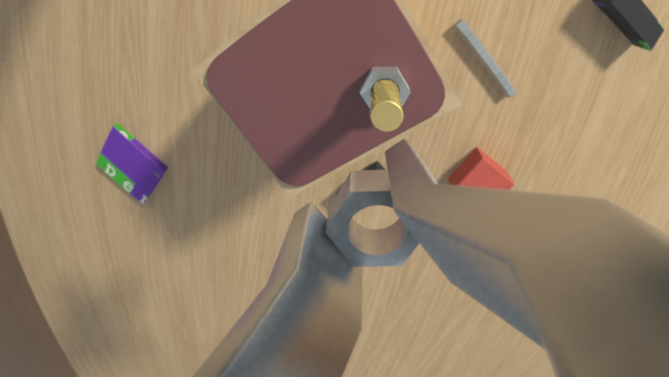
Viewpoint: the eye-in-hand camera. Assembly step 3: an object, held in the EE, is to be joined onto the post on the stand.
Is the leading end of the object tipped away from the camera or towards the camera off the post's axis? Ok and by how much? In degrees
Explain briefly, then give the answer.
If it were straight, the object would be seen about 32° from end-on
It's seen about 31° from end-on
Its rear end leans 32 - 31 = 1° towards the camera, so its leading end points away from the camera
Final answer: 1° away
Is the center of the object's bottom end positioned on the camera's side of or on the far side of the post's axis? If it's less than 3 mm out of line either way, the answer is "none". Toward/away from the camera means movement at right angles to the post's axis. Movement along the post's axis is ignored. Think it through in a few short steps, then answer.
Leading end at (376, 206), post at (386, 116)
Gap along the axis ≈ 43.0 mm
Pushed straight on, it lands at (377, 128)
Its miss has a component of 12.0 px away from the camera
Scale that way ≈ 3.18 px/mm
Offset = 12.0 / 3.18 = 3.8 mm
Final answer: far side
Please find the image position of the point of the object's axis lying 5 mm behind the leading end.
(377, 220)
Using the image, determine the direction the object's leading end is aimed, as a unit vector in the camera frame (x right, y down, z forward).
[0.06, -0.46, 0.88]
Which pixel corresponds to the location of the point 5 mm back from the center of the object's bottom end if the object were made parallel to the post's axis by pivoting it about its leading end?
(375, 221)
